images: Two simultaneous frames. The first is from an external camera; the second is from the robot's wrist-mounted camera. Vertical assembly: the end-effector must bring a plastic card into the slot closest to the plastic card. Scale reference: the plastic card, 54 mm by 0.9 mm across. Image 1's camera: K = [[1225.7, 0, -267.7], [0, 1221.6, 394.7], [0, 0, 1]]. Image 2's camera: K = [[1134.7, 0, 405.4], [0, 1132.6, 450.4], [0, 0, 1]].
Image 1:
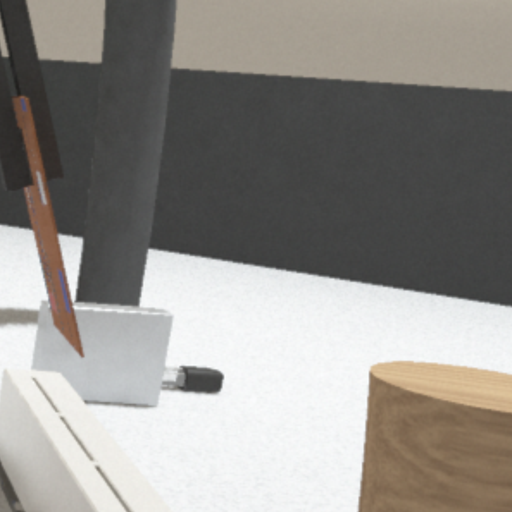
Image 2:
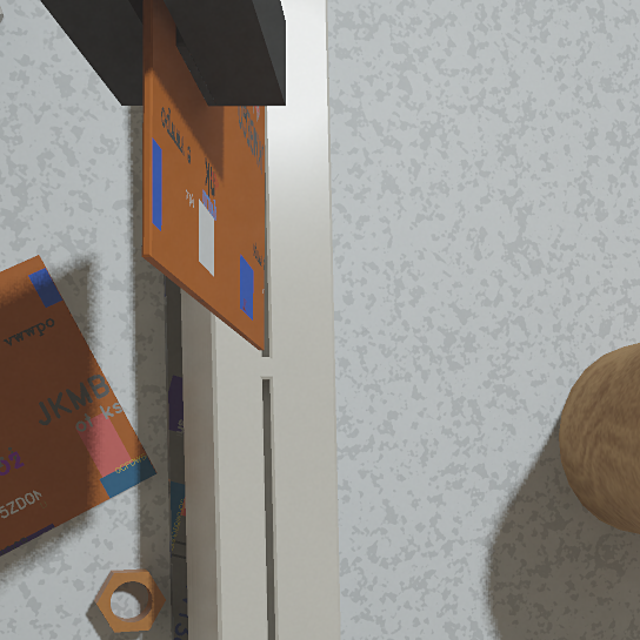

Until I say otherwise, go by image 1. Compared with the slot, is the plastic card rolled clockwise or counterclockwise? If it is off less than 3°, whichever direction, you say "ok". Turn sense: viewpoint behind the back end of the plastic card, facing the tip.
ok
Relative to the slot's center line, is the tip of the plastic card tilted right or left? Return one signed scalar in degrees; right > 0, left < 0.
20
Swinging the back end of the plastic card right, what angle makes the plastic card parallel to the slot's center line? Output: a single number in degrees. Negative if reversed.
20
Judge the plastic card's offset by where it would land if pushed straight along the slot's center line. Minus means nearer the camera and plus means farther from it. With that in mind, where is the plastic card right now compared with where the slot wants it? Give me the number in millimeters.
-4.1 mm
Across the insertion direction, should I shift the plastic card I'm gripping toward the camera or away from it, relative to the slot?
I should shift it away from the camera.
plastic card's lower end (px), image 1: x=68, y=340
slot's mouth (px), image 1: x=76, y=437
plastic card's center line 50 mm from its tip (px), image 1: x=37, y=201
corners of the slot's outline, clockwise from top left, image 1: x=59, y=416, x=63, y=416, x=95, y=460, x=90, y=460
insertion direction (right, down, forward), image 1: [-0.08, 0.96, 0.27]
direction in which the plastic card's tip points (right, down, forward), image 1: [0.27, 0.94, 0.22]
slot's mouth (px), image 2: x=263, y=218
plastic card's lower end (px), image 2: x=262, y=188
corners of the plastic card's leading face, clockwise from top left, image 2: x=259, y=35, x=265, y=35, x=264, y=342, x=258, y=342
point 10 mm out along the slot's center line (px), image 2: x=275, y=208
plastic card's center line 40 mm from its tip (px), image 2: x=225, y=114
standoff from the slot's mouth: 35.3 mm
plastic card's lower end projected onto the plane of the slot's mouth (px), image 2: x=220, y=227
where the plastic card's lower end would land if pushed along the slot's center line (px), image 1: x=53, y=436
